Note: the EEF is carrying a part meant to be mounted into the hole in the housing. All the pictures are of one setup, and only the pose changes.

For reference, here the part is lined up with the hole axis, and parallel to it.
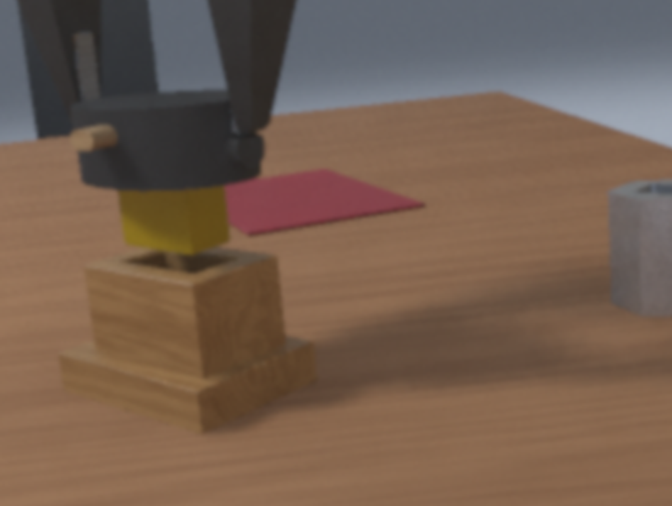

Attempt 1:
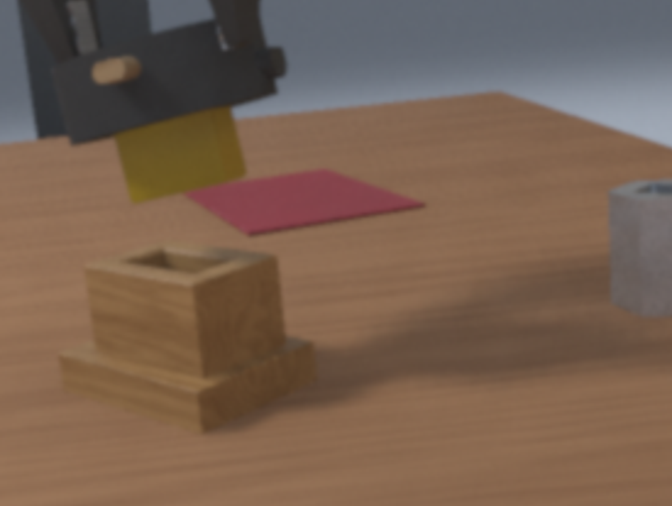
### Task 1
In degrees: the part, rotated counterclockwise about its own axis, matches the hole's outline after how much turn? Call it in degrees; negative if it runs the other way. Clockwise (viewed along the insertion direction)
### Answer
-23
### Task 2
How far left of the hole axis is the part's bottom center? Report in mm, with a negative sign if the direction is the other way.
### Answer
-5.0

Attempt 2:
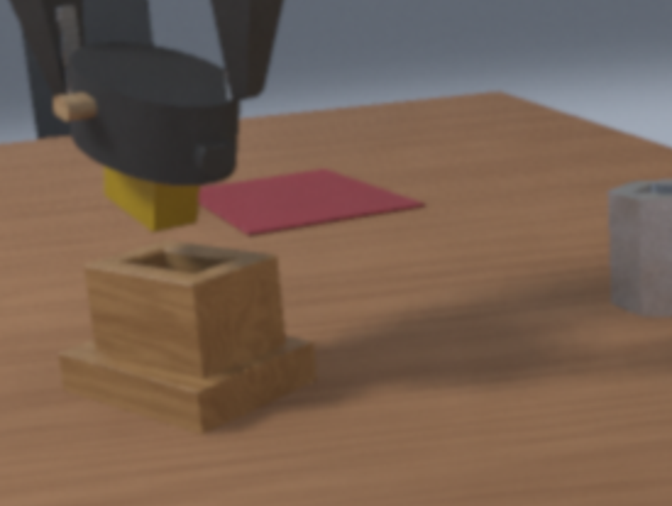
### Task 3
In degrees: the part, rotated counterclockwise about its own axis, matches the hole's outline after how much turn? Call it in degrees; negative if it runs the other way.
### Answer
11
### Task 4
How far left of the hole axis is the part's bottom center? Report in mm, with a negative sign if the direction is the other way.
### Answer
6.1

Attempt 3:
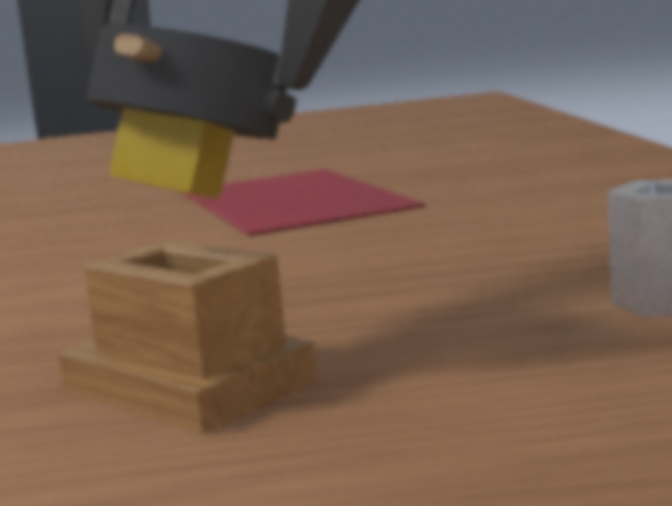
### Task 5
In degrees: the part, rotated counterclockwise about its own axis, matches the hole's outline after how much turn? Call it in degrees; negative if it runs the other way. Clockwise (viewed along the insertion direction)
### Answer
-11
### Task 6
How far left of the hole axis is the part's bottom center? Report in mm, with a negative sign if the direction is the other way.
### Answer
1.7

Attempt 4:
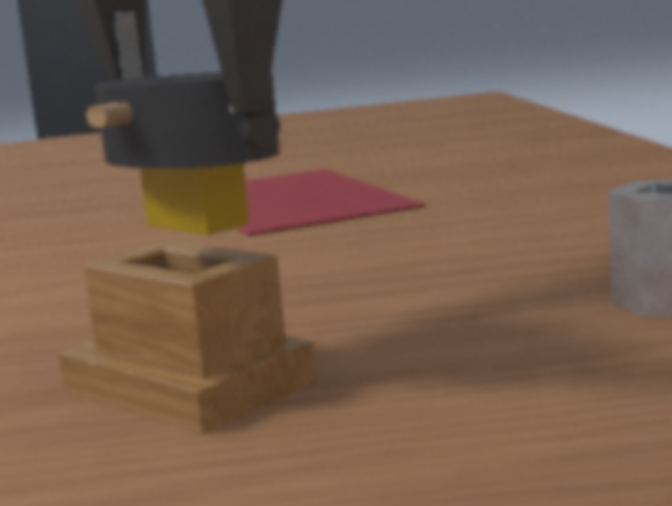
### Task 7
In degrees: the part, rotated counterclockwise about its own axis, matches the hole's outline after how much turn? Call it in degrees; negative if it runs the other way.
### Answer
6
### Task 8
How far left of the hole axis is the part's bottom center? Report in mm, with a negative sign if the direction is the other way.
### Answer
-5.9

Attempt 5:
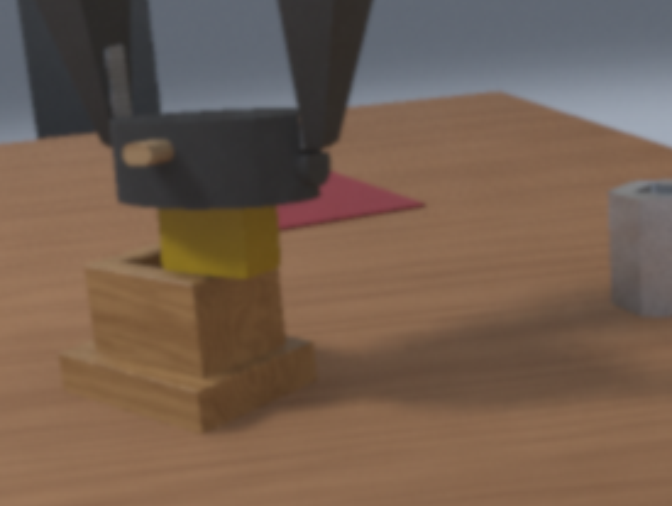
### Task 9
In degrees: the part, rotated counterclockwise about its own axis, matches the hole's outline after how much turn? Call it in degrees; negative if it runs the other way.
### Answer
-7
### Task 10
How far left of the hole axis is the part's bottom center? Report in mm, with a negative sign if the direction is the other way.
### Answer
-10.6

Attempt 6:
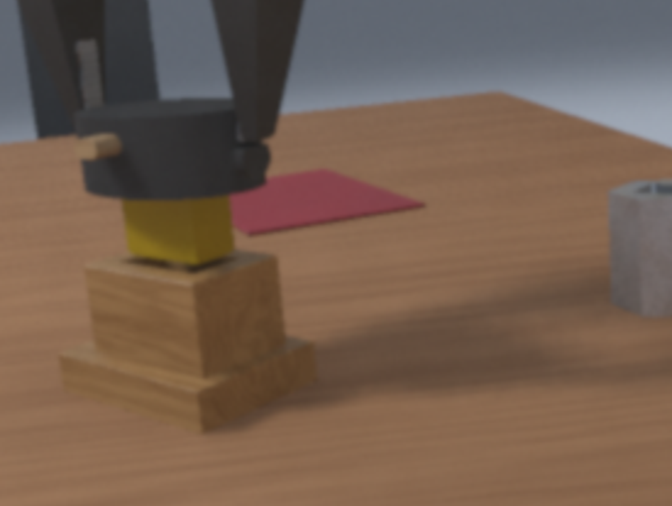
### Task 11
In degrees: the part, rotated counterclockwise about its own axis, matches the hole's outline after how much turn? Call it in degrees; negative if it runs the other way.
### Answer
0
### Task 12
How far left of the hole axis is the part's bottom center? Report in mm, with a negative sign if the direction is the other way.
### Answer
-0.8
